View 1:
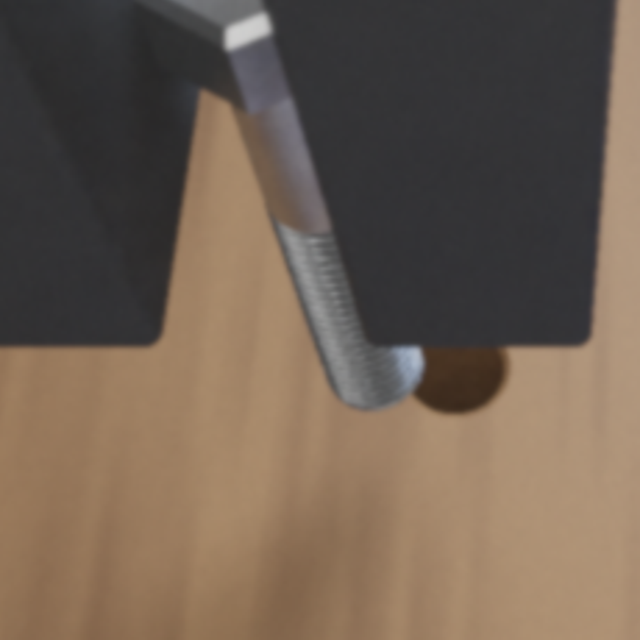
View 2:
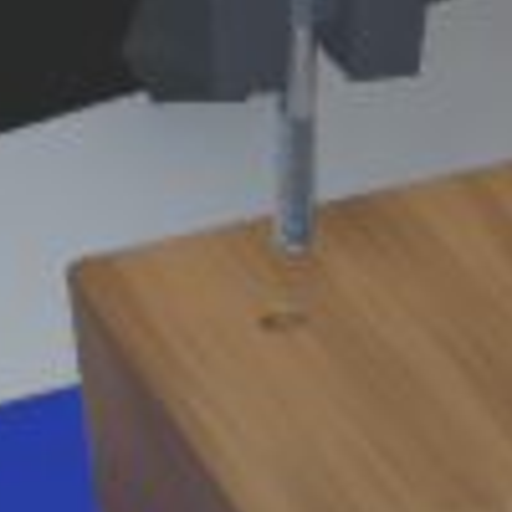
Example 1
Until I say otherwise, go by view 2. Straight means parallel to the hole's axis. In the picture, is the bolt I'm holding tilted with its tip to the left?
Yes

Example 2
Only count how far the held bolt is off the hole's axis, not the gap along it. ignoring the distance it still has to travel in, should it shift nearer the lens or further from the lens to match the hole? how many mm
nearer the lens, 5.5 mm

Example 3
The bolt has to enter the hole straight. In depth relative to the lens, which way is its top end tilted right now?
Away from the lens

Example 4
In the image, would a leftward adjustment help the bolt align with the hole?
Yes

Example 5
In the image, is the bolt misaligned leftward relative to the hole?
No
